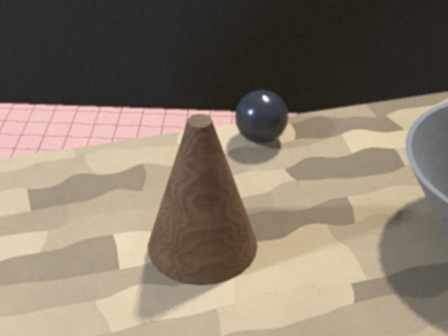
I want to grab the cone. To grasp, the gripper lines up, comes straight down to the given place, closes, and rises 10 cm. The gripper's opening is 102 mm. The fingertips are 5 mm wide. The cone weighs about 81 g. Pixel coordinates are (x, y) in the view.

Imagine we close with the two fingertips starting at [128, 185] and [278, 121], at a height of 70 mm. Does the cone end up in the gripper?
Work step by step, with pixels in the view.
Way in: clear.
The fingers overlap it by 23 mm from their tips.
Width at the pads: 26 mm
Once gripped, the pads press on it about 15° from head-on.
Weight: about 81 g
Center of mass: [201, 210], 0 mm horizontally from the middle of where it's gripped
The pads can hold that.
Answer: Yes
